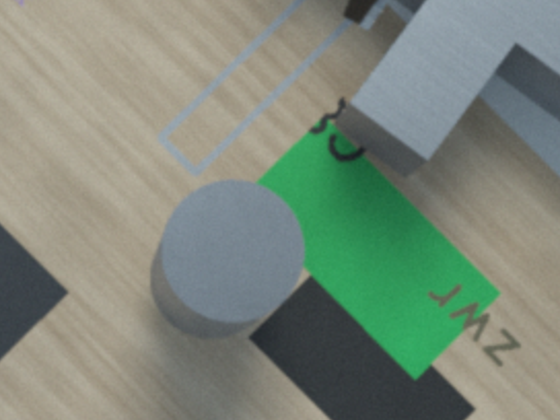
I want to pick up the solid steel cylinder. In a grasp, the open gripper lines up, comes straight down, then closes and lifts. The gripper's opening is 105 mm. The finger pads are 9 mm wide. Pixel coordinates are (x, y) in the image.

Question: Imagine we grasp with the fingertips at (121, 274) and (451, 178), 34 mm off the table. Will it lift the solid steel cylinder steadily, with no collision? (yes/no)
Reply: yes
